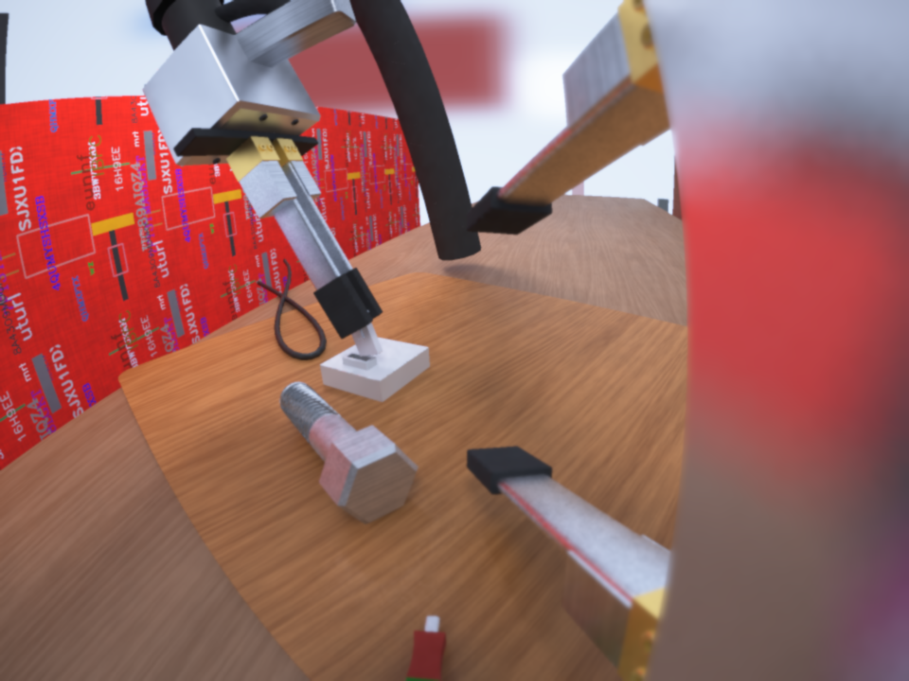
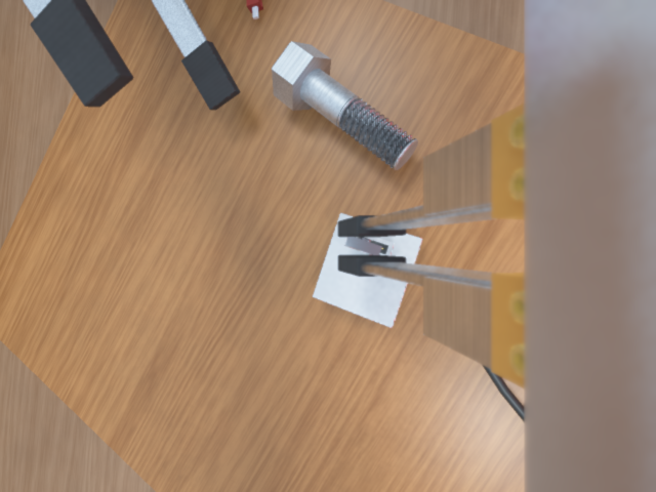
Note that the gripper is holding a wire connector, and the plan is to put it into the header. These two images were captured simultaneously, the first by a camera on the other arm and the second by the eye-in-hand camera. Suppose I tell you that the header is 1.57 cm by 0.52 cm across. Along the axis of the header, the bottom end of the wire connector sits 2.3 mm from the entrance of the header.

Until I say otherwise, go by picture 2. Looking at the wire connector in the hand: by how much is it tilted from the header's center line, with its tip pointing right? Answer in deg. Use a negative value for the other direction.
-17
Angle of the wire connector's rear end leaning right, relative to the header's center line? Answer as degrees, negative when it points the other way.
17
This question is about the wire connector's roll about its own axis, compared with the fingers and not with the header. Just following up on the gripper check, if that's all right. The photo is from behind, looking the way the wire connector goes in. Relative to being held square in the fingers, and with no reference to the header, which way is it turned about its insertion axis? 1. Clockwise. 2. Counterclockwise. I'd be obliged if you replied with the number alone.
1
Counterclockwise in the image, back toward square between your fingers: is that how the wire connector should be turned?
Yes
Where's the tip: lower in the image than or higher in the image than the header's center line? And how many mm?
0 mm
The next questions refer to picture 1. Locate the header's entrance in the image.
(358, 357)
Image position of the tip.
(371, 354)
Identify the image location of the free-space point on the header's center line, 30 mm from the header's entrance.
(352, 309)
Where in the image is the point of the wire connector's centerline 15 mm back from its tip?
(362, 330)
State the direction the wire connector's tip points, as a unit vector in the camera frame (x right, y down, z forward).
[0.32, 0.90, 0.28]
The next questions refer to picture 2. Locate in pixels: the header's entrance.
(373, 245)
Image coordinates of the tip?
(357, 245)
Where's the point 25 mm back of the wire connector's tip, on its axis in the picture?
(363, 245)
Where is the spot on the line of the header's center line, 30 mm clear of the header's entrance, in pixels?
(364, 242)
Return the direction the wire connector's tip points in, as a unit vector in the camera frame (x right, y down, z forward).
[-0.04, 0.00, 1.00]
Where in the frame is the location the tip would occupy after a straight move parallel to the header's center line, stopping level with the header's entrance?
(357, 246)
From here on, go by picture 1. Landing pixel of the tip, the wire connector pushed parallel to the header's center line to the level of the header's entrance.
(372, 357)
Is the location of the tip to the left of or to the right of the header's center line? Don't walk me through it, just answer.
Right
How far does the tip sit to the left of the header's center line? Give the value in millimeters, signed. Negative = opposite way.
-8
